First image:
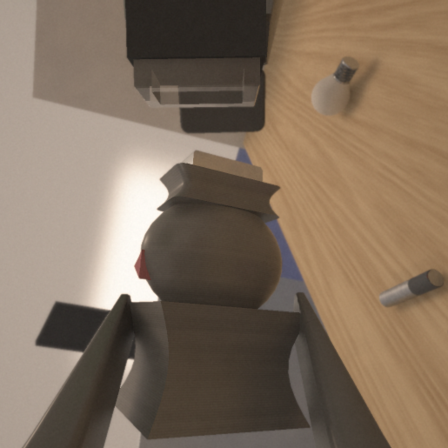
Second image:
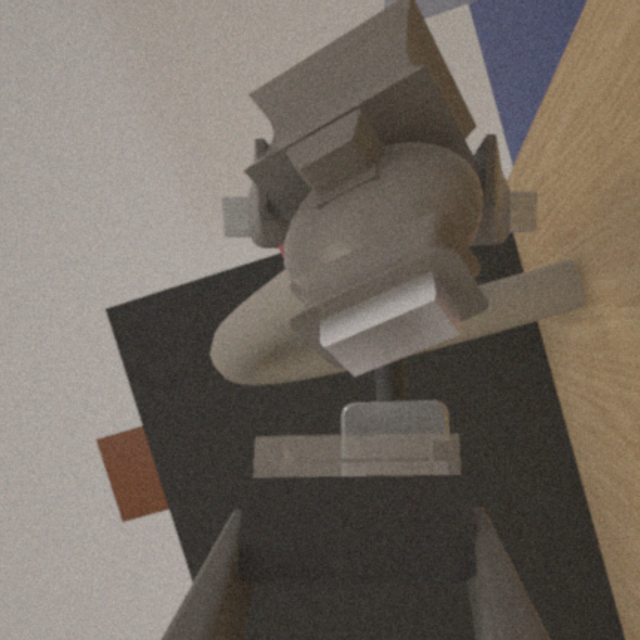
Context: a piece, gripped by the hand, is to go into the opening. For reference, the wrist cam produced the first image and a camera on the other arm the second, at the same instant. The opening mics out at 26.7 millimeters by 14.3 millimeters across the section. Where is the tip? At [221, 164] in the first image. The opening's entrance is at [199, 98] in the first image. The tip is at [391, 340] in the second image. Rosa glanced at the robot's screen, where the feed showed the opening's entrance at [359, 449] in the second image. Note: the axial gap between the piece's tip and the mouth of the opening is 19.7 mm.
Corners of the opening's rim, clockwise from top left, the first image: [151, 92], [244, 90], [242, 103], [160, 104]
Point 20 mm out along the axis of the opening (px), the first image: [200, 163]
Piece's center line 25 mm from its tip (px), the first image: [216, 239]
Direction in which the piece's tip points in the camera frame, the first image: [0.07, -0.98, 0.21]
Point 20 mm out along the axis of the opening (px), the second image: [358, 351]
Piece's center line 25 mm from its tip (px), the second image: [381, 249]
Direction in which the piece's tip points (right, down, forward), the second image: [0.07, 0.82, -0.57]
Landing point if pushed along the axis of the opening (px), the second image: [393, 441]
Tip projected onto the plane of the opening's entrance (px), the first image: [221, 102]

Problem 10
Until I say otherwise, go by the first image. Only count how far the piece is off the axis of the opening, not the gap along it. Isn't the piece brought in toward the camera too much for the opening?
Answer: No

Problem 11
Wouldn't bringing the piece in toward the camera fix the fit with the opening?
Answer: Yes

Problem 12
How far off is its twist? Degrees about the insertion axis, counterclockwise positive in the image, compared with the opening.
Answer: -28

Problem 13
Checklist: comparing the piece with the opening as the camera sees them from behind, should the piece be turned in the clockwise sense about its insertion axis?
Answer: No

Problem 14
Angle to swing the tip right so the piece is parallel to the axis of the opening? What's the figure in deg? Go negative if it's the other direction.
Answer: -4

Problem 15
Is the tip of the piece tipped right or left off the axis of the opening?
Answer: Right

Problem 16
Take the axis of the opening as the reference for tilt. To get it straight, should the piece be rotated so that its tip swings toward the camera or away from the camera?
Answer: Toward the camera

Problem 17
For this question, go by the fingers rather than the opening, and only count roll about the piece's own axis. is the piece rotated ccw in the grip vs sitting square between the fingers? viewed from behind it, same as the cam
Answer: no

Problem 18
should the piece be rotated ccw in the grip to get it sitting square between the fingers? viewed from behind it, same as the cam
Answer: yes

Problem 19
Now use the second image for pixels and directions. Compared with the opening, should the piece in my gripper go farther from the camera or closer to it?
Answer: It should go farther from the camera.

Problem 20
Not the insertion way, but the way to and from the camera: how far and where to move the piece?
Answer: 5.7 mm farther from the camera
